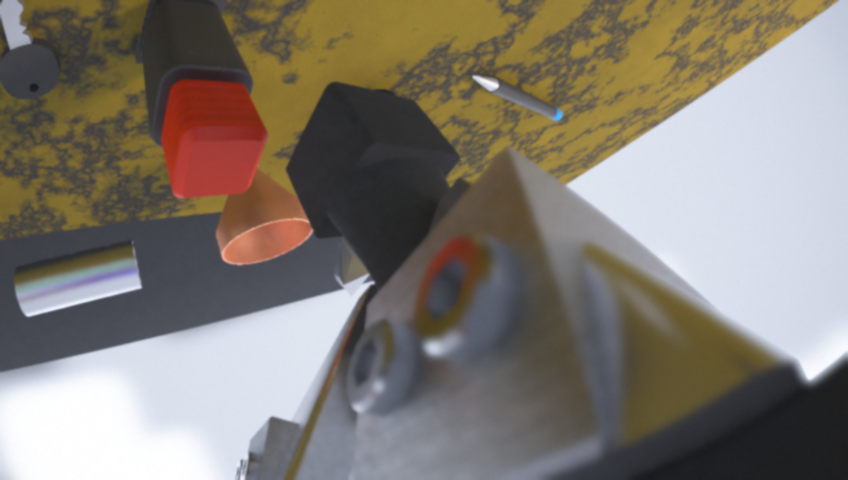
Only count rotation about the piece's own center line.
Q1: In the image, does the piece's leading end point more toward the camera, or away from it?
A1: Away

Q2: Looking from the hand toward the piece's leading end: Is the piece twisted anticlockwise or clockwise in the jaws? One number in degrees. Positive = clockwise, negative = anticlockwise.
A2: 0
